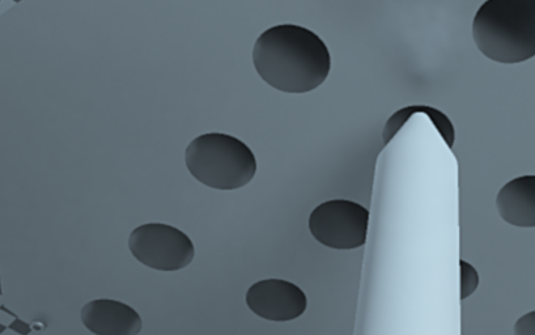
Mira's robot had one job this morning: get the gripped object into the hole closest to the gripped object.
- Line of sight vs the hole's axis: 34 degrees

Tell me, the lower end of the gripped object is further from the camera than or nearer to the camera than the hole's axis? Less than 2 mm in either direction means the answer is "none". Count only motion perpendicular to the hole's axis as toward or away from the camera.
Nearer

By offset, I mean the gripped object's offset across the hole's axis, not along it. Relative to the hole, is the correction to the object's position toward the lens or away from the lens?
Away from the lens
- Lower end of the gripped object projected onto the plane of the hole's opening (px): (420, 99)
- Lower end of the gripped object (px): (419, 119)

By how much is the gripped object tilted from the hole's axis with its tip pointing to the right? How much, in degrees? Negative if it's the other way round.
1

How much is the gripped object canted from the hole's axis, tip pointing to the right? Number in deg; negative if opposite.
1
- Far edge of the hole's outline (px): (418, 164)
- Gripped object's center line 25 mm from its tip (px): (415, 186)
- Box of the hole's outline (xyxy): [382, 105, 454, 164]
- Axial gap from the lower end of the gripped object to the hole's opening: 11.0 mm

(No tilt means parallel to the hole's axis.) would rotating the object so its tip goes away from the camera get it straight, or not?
yes
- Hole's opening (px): (418, 135)
